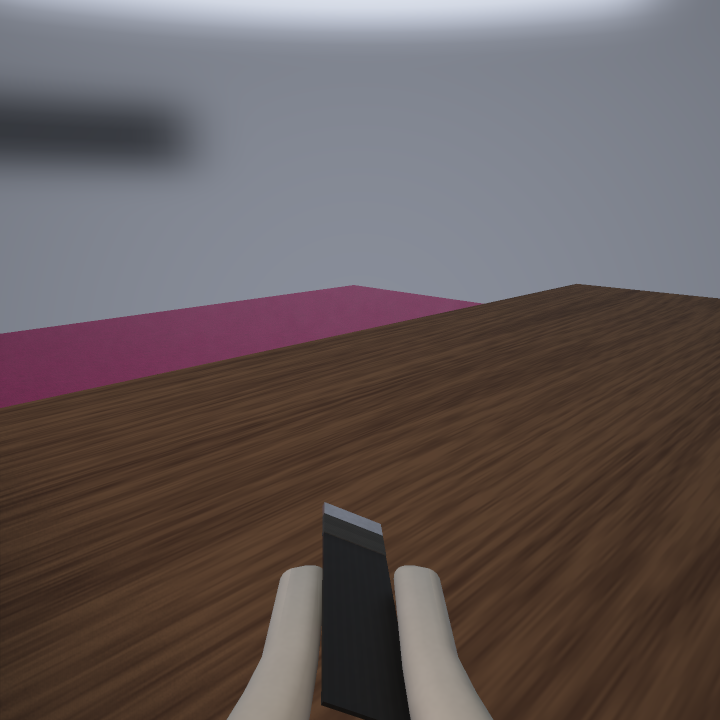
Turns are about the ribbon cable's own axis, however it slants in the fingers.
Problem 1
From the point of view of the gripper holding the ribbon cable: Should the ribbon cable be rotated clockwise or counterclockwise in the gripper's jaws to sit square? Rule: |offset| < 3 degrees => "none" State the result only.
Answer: Counterclockwise

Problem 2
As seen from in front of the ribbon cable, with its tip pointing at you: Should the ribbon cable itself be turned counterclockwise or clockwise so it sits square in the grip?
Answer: Clockwise

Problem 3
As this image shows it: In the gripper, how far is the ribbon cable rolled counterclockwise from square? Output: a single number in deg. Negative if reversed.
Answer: -25
